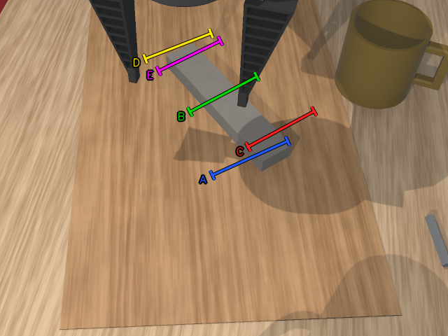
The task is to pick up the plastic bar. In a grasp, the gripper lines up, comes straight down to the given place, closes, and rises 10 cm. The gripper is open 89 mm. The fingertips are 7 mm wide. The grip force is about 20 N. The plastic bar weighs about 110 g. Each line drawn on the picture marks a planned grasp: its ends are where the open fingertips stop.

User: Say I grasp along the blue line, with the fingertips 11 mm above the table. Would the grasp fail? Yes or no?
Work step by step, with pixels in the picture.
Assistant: Open fingertips: [212, 175] and [287, 141]
Way in: clear.
The fingers overlap it by 7 mm from their tips.
Width at the pads: 36 mm
Once gripped, the pads press on it head-on.
Weight: about 110 g
Center of mass: [224, 102], 79 mm horizontally from the middle of where it's gripped
The pads can hold that.
Answer: No
